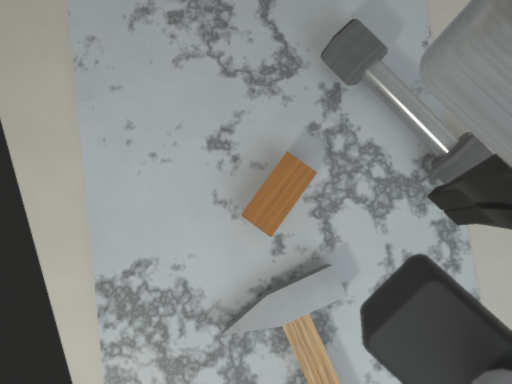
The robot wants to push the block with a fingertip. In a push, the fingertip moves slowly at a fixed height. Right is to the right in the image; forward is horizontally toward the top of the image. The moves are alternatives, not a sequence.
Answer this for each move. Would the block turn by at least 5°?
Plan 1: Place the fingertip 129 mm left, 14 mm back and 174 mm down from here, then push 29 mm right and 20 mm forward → No
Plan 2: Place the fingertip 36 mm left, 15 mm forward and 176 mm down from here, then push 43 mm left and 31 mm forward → Yes
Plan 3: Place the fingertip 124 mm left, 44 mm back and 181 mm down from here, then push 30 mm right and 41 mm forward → No
